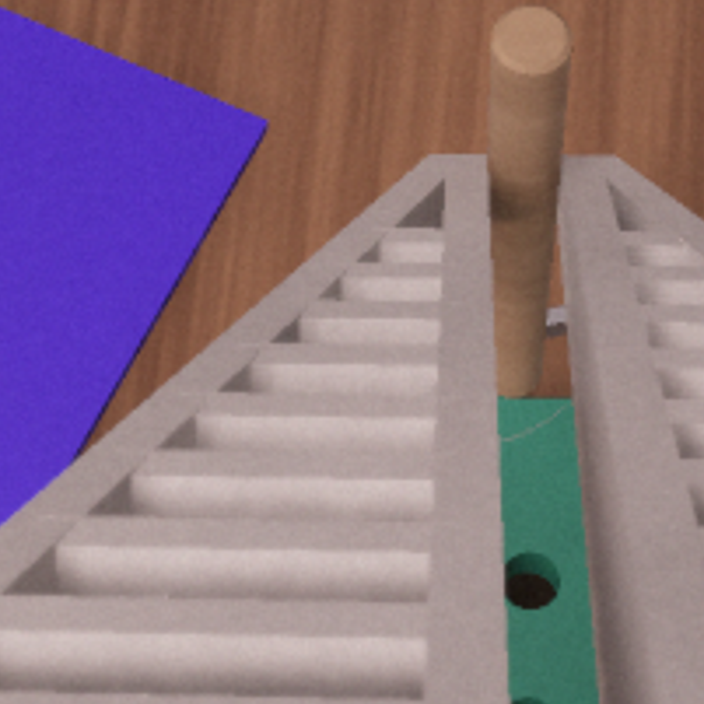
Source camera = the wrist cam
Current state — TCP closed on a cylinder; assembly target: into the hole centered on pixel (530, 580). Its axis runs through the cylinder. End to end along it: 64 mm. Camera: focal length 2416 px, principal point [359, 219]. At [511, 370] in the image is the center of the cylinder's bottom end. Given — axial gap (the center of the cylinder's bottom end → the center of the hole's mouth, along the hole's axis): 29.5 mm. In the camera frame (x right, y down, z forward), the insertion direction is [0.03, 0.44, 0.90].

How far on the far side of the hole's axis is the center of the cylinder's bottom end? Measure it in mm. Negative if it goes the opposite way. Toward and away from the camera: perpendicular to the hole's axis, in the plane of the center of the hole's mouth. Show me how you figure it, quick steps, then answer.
Tip at [511, 370], hole at [530, 580]
Gap along the axis ≈ 29.5 mm
Pushed straight in, it lands at [504, 476]
Its miss has a component of 101.5 px farther from the camera
Scale that way ≈ 8.9 px/mm
Offset = 101.5 / 8.9 = 11.4 mm
Final answer: 11.4
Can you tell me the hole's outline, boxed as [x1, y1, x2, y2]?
[500, 552, 560, 609]
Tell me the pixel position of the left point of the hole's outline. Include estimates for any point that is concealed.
[500, 578]
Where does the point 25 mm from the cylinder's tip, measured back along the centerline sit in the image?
[518, 260]
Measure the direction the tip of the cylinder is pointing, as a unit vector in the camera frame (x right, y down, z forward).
[0.03, 0.44, 0.90]
